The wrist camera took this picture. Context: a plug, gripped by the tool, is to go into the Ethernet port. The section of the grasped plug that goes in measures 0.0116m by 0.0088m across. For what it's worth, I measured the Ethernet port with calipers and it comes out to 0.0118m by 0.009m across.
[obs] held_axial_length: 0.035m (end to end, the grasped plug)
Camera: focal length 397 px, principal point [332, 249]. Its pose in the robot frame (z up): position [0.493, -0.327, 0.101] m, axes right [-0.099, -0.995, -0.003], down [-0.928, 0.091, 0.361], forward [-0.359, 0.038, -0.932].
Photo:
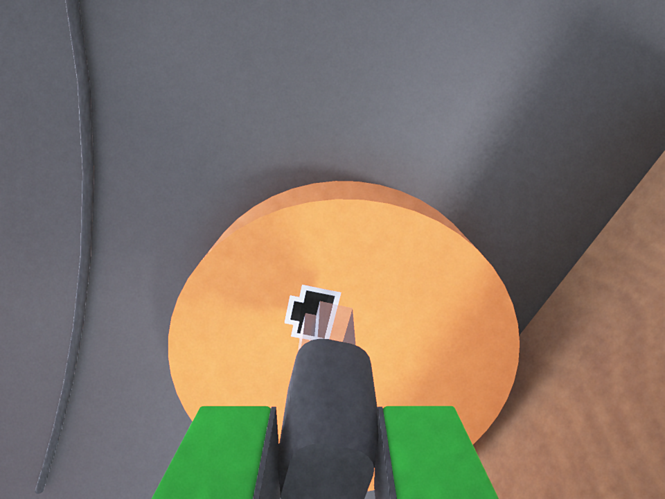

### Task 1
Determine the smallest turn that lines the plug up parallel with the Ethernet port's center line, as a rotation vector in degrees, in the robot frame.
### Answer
[0, 0, 0]
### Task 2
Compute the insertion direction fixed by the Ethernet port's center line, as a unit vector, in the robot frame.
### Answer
[0.00, 0.00, -1.00]
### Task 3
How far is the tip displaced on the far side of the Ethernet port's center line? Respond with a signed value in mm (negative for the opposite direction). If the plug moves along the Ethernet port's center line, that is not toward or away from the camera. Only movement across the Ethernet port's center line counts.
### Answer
-4.4
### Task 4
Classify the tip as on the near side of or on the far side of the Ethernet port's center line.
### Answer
near side
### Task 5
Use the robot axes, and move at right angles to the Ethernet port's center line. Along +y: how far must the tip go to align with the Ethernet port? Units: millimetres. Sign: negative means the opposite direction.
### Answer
+3.8
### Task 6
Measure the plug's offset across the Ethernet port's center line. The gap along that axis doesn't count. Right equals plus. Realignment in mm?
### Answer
-3.2 mm
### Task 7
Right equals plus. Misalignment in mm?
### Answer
3.2 mm
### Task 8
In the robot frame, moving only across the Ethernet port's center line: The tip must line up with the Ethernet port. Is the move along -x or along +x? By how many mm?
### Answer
-x, 3.8 mm
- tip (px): [329, 328]
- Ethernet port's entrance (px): [315, 314]
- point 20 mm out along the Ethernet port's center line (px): [311, 369]
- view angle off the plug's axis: 32.6°
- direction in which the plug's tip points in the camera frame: [0.00, -0.36, 0.93]
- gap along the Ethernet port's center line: 12.5 mm
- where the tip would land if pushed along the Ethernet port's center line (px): [330, 299]
